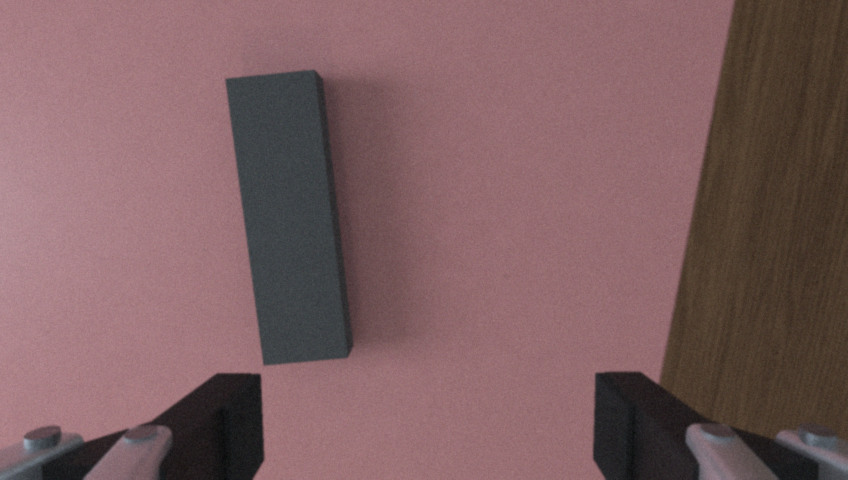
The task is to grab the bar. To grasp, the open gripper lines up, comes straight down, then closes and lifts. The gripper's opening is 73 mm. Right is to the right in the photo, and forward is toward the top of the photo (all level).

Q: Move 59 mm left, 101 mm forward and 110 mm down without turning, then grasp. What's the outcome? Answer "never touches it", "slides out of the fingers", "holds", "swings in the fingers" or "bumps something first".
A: holds

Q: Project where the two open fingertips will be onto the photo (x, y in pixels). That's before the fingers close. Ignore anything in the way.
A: (203, 69) and (375, 67)
